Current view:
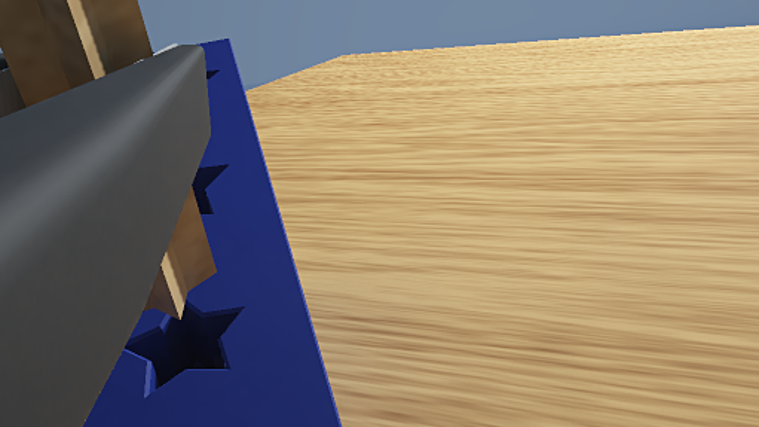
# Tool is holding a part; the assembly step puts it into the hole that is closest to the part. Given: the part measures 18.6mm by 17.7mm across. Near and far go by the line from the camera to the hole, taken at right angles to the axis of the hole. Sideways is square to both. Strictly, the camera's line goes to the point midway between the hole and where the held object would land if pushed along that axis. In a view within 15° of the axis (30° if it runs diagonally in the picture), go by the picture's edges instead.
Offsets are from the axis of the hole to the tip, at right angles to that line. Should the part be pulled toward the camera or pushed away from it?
pushed

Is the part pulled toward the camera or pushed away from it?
pulled

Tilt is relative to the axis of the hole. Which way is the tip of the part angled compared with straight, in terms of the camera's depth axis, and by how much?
Away from the camera, 6°

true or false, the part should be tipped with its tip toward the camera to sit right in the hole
true

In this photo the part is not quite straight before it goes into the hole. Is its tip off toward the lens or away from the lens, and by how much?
Away from the lens, 6°

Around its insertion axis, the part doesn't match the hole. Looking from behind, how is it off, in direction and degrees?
Clockwise by 23°

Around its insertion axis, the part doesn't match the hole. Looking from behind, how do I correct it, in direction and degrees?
Counter-clockwise by 23°

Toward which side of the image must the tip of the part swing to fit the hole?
Left

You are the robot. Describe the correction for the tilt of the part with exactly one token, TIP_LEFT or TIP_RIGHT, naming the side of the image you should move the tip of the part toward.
TIP_LEFT
